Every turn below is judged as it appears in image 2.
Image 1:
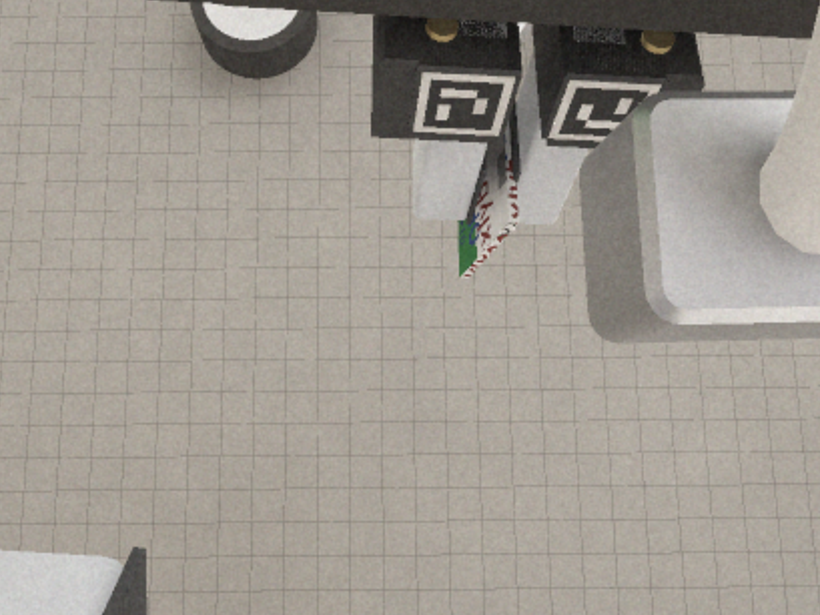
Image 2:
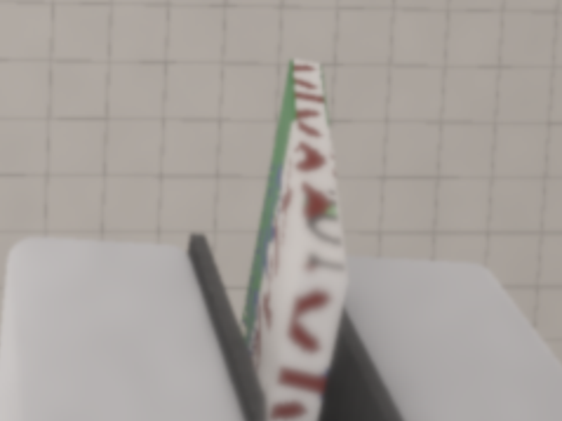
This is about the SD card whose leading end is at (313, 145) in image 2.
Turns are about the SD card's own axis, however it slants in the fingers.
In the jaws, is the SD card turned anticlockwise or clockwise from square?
Clockwise
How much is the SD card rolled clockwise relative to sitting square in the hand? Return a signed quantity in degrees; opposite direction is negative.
16
